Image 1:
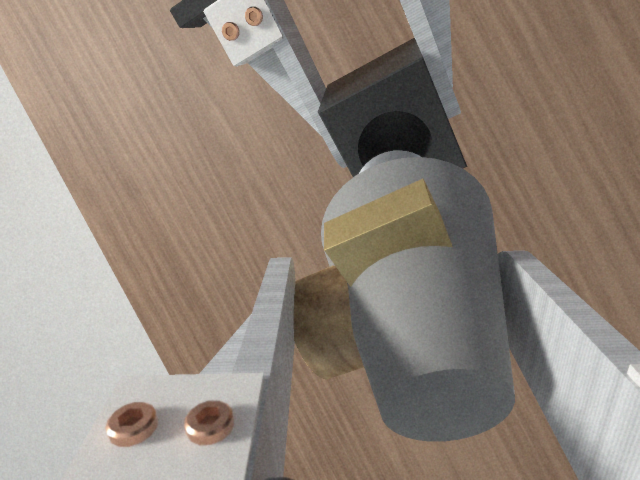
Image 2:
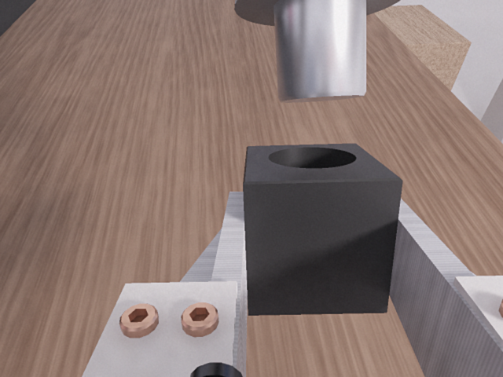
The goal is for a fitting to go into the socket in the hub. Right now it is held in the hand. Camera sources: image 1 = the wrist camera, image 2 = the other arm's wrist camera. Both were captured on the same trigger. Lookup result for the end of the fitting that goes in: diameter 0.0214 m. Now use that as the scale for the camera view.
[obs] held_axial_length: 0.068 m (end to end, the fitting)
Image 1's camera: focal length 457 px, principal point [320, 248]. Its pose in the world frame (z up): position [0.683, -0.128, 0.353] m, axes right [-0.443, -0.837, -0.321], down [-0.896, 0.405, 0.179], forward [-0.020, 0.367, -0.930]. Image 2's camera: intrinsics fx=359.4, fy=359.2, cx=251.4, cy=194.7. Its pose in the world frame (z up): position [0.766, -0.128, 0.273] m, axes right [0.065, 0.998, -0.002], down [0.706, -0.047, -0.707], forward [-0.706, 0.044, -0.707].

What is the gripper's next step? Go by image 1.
Swing the fitting's back end 4.7° to the left and 7.5° nearer to the camera, pivoting on its tip. Shift the fitting 1 mm to the right and 5 mm nearer to the camera. Then push it straight in.
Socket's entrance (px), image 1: [394, 148]
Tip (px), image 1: [394, 184]
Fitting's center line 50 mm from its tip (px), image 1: [426, 323]
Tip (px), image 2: [321, 99]
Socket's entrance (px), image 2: [311, 156]
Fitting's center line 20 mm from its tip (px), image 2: [319, 12]
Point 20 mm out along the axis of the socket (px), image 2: [313, 71]
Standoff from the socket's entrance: 13 mm
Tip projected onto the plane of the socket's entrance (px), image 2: [319, 152]
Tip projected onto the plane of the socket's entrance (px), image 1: [392, 164]
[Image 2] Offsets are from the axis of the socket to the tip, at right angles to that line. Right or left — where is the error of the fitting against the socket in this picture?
Right
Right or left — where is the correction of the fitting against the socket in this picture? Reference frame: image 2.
Left
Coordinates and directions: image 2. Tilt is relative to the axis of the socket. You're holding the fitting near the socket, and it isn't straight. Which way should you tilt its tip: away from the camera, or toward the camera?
away
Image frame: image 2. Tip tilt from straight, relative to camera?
8.2° toward the camera.
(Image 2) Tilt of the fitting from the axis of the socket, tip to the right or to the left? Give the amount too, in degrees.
Right, 3.3°
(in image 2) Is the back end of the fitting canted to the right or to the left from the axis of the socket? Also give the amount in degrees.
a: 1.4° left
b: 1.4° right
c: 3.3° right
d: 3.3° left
d
